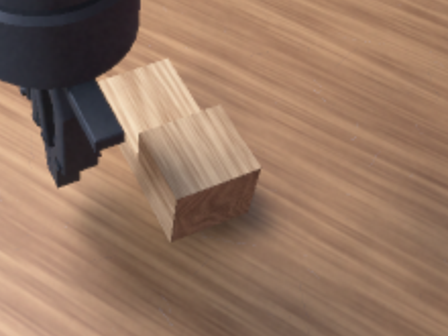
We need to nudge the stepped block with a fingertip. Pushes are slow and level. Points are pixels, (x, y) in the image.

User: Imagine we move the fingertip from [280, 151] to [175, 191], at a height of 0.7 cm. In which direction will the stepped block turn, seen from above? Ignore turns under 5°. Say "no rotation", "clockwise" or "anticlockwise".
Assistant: clockwise

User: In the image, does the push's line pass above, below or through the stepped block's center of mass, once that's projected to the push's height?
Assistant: Below it

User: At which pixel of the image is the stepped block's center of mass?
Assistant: [178, 151]
